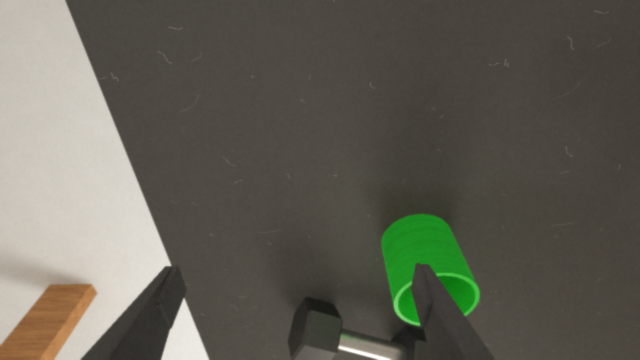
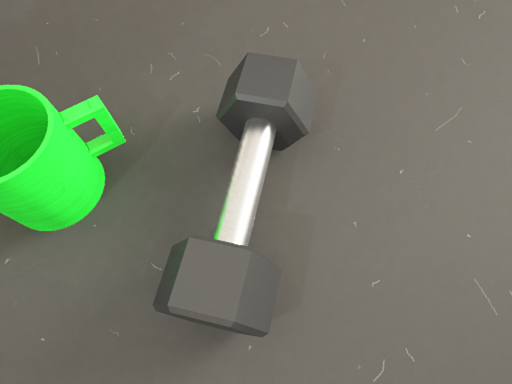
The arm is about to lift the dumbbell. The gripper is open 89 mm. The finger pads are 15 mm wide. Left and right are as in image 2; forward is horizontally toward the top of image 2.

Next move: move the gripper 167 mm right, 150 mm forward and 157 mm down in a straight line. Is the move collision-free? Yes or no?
No
